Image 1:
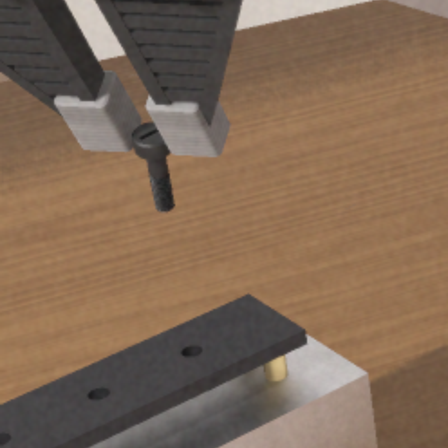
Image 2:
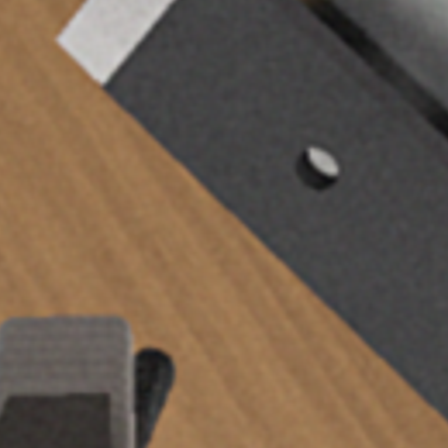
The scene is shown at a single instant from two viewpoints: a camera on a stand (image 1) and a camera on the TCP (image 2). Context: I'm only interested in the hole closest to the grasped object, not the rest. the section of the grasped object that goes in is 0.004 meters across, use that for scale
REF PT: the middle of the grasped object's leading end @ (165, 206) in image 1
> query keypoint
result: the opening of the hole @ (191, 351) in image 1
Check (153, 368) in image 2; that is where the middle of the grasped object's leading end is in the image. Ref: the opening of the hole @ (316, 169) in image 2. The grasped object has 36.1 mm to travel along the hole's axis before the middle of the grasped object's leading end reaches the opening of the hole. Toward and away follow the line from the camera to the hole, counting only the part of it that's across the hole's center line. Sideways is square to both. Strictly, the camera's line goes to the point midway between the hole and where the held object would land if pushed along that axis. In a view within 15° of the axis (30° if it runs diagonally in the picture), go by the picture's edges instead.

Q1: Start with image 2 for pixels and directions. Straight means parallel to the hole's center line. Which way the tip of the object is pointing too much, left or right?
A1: It points too much to the left.

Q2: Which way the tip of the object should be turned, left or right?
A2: It should be turned to the right.

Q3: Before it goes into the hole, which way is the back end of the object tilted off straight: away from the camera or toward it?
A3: The back end is tilted 14° toward the camera.

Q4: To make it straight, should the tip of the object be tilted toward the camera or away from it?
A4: The tip should be tilted 14° toward the camera.
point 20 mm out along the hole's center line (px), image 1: (177, 271)
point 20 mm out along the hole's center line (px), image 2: (231, 268)
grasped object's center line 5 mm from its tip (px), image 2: (139, 399)
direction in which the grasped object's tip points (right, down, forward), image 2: [0.21, -0.27, 0.94]
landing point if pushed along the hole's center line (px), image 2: (320, 171)
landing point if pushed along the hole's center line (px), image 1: (190, 352)
